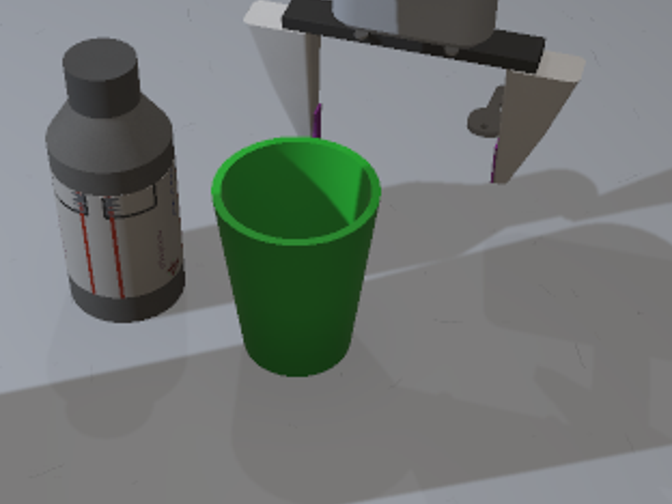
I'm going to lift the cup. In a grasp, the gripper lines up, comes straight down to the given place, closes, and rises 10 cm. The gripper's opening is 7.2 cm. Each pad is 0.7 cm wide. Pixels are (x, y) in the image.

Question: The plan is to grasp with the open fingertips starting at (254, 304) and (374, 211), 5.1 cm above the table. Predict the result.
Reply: It's held firmly, and lifts cleanly.
